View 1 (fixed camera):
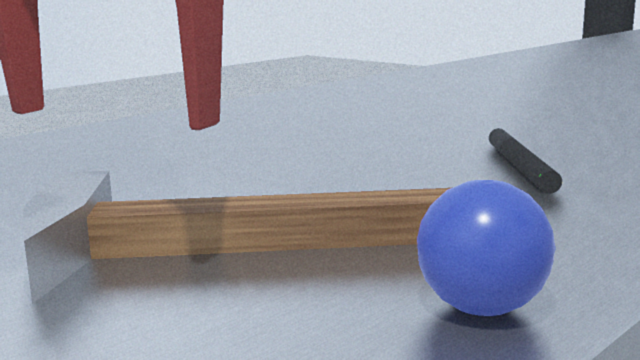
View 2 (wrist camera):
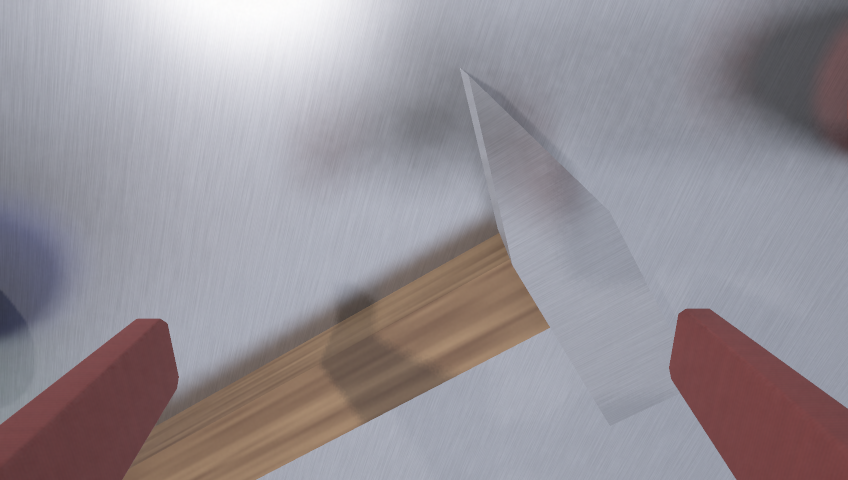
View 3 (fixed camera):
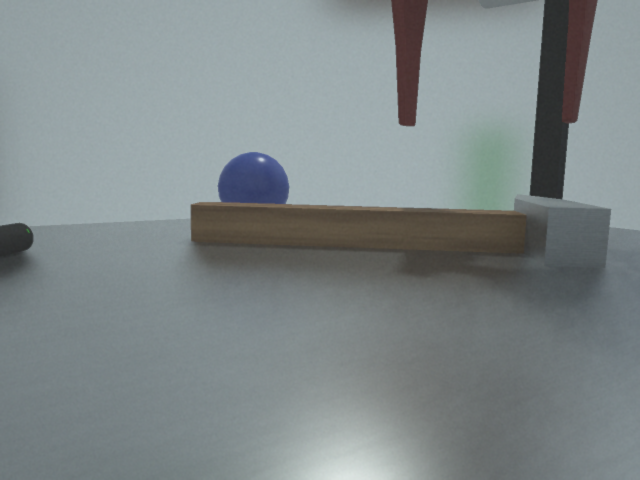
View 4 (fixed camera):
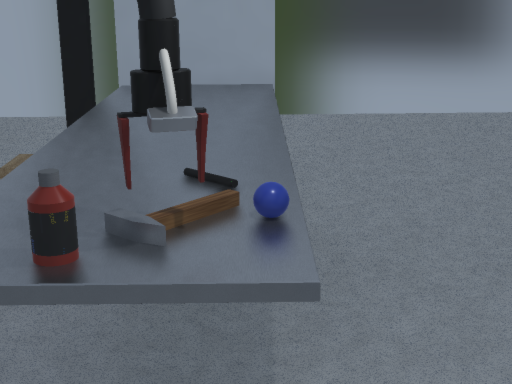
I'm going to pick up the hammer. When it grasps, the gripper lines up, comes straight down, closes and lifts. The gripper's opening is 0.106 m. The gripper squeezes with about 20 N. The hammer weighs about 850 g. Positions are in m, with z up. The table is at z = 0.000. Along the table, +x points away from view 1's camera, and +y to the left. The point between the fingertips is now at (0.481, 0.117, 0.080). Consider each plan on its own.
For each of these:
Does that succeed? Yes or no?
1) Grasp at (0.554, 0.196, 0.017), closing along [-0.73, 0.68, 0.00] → No
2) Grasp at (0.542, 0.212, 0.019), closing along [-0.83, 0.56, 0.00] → No
